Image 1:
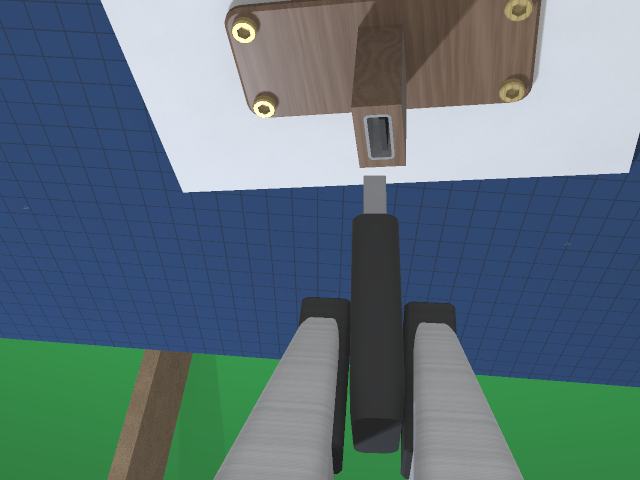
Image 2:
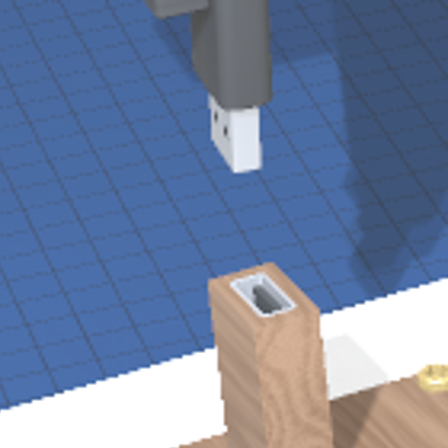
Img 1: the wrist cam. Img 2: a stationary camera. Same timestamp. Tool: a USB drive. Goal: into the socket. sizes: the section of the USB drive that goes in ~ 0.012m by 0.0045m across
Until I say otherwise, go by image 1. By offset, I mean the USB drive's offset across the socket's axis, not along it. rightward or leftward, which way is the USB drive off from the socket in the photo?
leftward

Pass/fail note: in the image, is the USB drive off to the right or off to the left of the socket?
Off to the left

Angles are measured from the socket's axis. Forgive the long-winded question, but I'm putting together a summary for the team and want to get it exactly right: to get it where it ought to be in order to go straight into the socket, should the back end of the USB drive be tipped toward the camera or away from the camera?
Toward

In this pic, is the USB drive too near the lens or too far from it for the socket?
Too near

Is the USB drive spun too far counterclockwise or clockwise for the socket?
Clockwise

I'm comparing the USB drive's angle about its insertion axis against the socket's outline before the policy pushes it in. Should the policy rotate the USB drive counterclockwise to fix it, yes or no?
Yes.

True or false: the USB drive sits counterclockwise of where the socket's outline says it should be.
False.

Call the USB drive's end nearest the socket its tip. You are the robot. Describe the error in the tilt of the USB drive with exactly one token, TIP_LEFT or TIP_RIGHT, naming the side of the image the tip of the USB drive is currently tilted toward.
TIP_LEFT
